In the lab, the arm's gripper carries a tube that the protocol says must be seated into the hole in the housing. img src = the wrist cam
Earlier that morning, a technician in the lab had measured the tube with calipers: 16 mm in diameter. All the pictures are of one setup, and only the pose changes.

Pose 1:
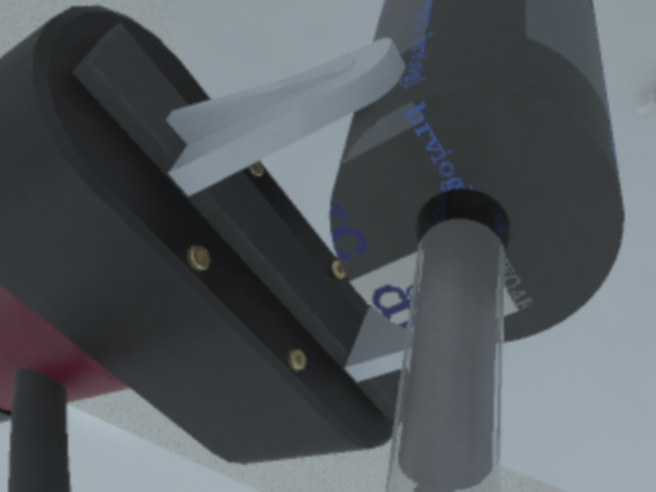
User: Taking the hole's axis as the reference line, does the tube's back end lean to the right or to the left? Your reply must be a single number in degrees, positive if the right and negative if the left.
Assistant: 0.0

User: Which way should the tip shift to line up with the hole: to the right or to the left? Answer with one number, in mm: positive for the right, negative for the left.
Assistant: 0

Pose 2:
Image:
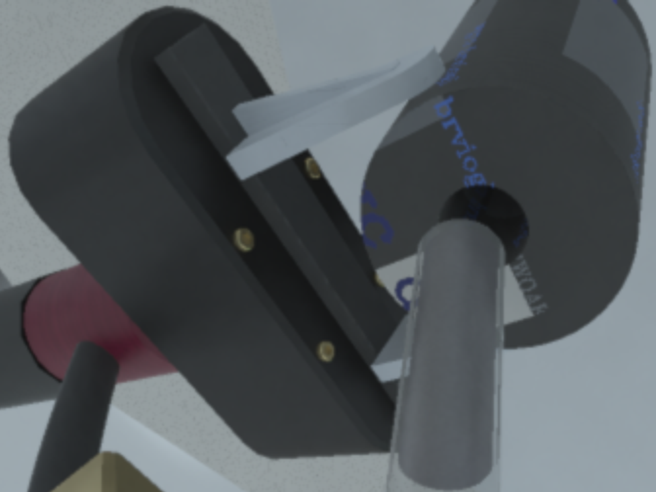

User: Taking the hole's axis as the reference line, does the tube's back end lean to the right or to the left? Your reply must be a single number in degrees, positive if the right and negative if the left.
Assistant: +10.4

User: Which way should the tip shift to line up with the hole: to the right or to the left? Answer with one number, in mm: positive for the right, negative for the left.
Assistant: +2

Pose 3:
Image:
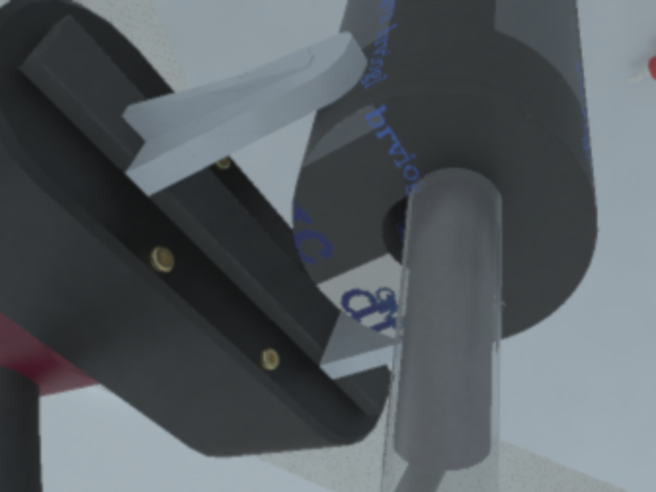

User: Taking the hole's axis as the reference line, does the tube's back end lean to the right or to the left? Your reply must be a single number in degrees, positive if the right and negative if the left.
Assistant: +1.0

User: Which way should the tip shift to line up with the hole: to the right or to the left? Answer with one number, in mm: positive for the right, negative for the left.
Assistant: -4

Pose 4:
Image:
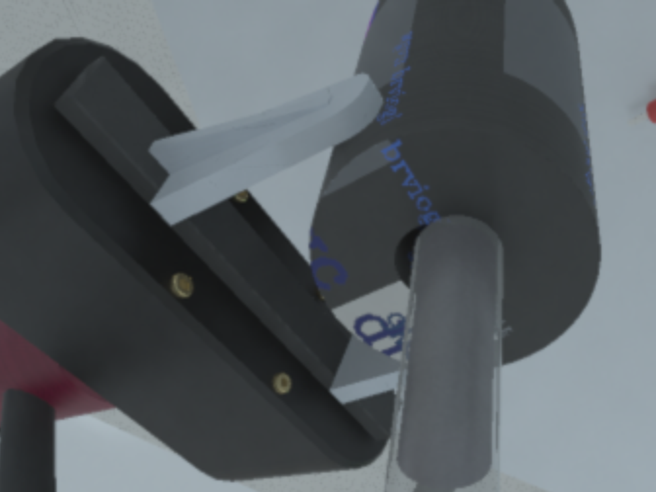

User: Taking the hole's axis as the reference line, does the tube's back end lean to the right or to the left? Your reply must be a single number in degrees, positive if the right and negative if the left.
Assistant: +0.3

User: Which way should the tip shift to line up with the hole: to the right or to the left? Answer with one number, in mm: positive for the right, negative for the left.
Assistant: -3

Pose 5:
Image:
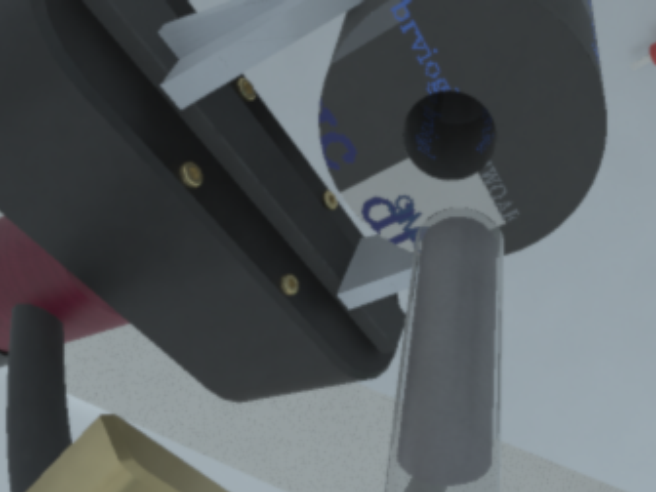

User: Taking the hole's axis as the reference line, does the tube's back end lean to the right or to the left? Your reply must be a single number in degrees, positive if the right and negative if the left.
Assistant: +0.2

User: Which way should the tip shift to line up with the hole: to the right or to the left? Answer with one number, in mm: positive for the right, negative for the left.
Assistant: -4

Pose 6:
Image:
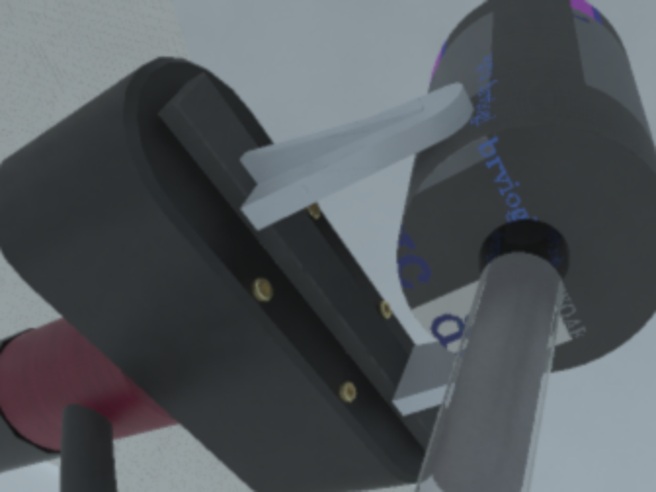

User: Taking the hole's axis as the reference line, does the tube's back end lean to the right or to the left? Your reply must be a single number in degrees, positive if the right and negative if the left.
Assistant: -8.2

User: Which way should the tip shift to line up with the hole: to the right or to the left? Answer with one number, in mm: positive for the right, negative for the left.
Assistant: +1

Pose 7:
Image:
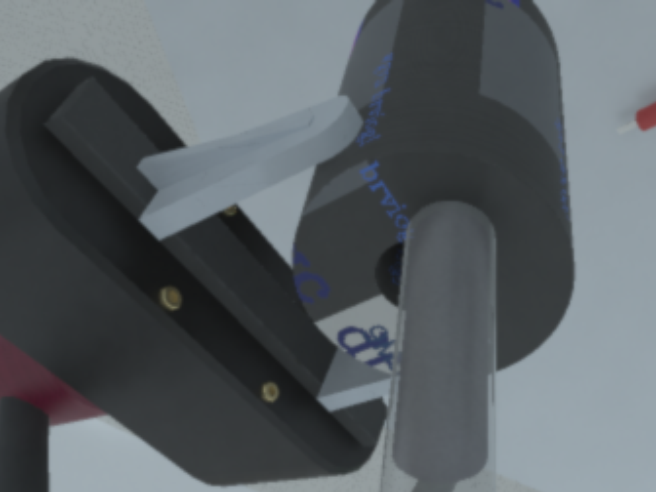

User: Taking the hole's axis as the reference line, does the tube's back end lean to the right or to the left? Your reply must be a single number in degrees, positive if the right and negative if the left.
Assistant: +1.7

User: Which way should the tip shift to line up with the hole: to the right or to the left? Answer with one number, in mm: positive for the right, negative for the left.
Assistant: -5

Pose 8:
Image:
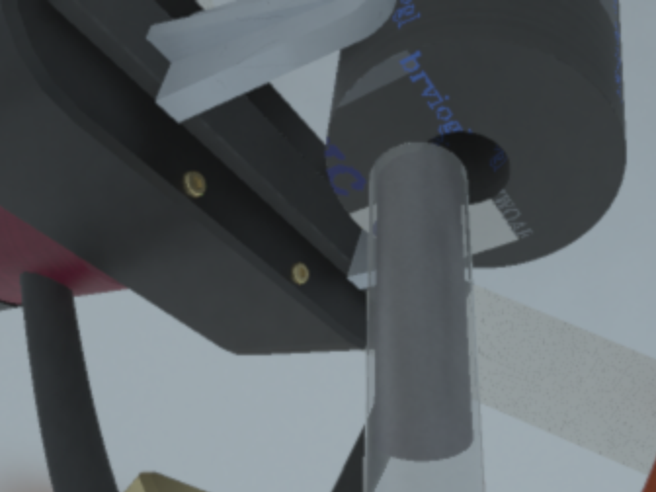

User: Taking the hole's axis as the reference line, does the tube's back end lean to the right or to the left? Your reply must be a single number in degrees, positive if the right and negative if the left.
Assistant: +4.8

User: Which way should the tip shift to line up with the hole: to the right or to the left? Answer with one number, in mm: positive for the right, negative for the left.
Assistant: +7
